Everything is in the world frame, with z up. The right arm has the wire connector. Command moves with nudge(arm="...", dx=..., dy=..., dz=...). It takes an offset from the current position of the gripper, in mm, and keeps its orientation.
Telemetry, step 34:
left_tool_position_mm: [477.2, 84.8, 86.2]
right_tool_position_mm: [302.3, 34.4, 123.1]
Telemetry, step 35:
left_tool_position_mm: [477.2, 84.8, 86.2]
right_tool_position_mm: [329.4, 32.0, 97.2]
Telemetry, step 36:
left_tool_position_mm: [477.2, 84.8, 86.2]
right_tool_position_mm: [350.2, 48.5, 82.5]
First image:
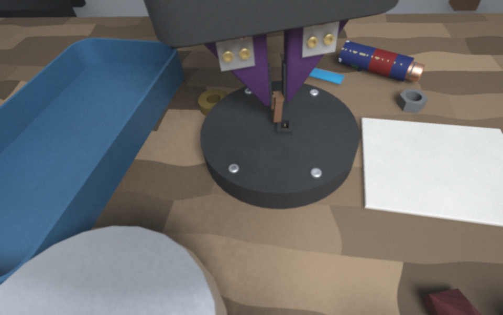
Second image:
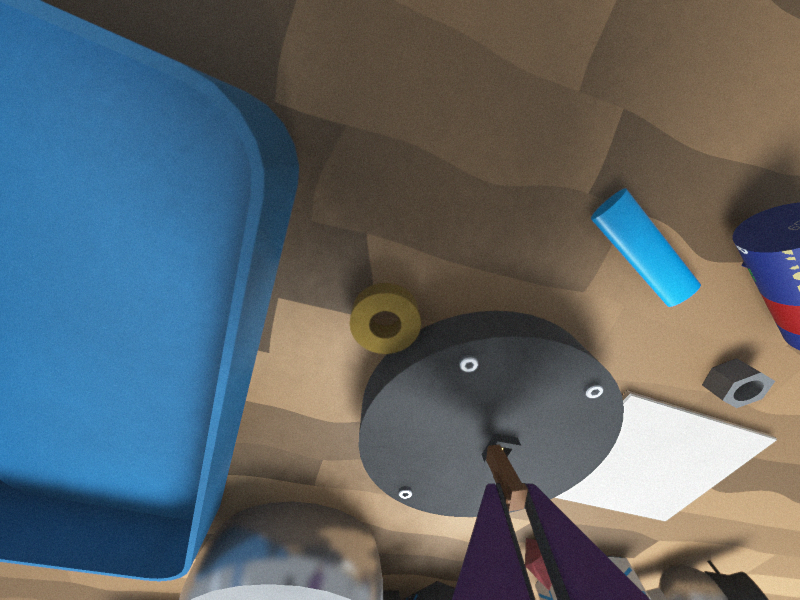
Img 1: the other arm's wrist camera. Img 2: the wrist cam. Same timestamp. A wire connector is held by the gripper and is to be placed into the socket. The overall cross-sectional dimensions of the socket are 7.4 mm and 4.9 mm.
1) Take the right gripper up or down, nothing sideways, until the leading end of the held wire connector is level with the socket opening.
nudge(arm="right", dx=0.0, dy=0.0, dz=-1.6)
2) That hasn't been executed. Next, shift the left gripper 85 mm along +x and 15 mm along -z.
nudge(arm="left", dx=85.0, dy=0.0, dz=-15.0)
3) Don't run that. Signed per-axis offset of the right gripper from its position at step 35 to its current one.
[20.8, 16.5, -14.7]
